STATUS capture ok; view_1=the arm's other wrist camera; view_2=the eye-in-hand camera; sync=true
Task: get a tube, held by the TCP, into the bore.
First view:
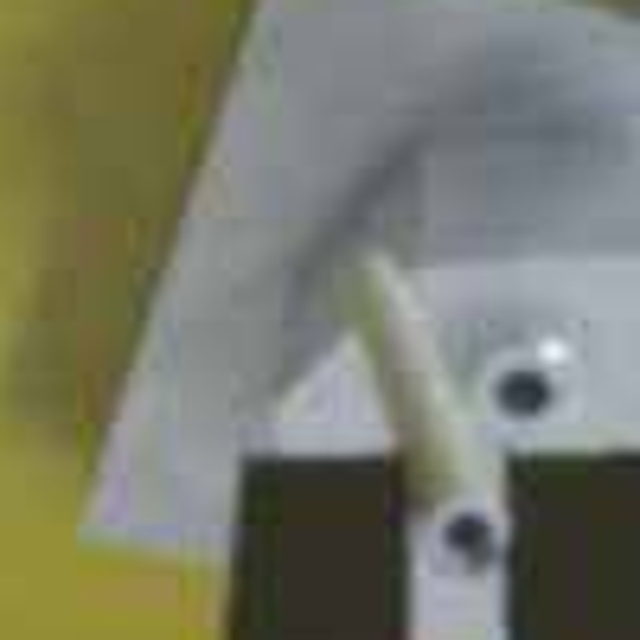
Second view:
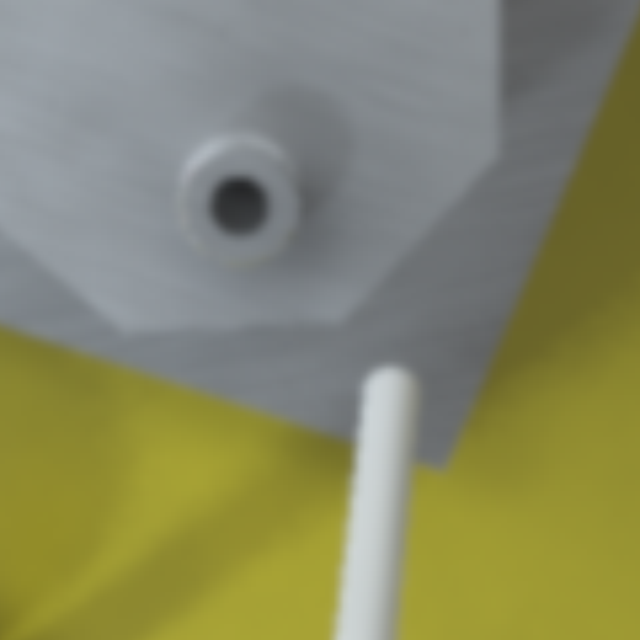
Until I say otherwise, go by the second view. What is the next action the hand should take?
Tilt the tube's tail end 6 deg to the right and 20 deg nearer to the camera, pivoting on its tip. Move the tube 16.8 mm to the left and 19.8 mm nearer to the camera. Then guide it straight in.
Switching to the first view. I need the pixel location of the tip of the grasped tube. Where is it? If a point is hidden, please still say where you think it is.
x=369, y=277
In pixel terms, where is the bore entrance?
x=524, y=393
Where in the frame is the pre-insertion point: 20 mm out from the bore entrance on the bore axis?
x=530, y=501
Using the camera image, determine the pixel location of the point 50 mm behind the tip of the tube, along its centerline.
x=413, y=394
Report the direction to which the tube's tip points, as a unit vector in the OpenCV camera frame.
[-0.11, -0.23, 0.97]
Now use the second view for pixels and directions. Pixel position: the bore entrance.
x=239, y=206
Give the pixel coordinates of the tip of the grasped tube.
x=392, y=389
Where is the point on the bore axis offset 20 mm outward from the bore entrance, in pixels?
x=234, y=263
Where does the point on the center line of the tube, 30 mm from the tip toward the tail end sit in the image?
x=372, y=581
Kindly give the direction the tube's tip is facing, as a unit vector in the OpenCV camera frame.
[0.09, -0.81, 0.58]
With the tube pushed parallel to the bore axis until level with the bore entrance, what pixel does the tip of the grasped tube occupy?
x=390, y=371
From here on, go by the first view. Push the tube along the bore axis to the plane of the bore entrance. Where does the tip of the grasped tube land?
x=369, y=250
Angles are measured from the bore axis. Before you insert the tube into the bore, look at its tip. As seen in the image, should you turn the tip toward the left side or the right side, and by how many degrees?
The right side, 6 degrees
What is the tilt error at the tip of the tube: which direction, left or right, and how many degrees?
Left, 6°
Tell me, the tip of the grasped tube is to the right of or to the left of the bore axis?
left
